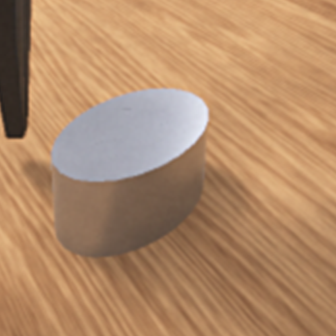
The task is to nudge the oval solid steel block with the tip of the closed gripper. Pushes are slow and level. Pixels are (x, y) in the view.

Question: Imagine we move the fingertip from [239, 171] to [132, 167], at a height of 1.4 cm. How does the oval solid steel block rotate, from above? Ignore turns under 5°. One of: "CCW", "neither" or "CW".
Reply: CCW
